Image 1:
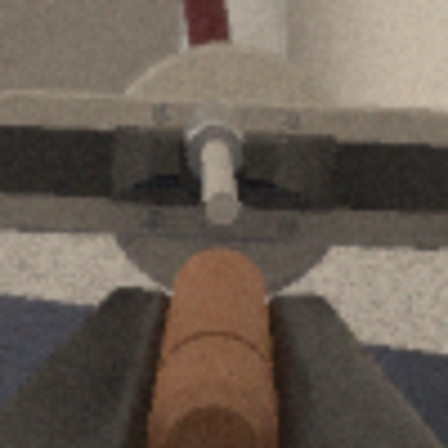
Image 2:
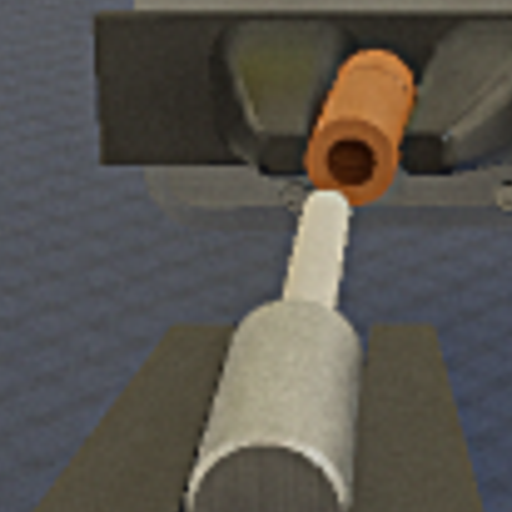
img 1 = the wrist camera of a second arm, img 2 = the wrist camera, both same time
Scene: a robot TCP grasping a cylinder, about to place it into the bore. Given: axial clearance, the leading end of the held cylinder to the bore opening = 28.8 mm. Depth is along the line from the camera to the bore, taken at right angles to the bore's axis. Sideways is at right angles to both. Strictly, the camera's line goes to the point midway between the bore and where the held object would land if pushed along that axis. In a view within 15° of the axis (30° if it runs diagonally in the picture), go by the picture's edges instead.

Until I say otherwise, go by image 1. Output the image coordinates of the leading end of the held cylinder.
x=222, y=208
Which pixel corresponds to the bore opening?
x=219, y=294
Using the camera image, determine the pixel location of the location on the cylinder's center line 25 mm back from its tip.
x=217, y=171
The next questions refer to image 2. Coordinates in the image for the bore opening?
x=351, y=162
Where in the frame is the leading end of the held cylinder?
x=326, y=211
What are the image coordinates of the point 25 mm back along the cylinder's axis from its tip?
x=309, y=297
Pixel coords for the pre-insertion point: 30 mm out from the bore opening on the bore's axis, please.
x=325, y=240
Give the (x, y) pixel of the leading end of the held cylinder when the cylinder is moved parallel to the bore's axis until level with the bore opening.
x=351, y=139
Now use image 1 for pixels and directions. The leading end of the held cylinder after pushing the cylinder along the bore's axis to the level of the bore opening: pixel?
x=219, y=271
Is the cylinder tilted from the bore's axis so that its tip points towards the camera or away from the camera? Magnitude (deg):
0.8° towards
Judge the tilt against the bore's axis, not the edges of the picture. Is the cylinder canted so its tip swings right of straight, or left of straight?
Right
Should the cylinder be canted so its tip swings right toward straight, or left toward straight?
Left
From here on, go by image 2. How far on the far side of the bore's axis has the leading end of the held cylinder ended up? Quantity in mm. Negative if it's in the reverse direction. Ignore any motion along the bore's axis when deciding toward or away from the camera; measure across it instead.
-2
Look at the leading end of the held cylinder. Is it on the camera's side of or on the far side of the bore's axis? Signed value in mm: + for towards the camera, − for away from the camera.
+2
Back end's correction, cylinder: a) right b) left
b
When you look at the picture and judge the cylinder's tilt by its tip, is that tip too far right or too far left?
The tip is too far left.
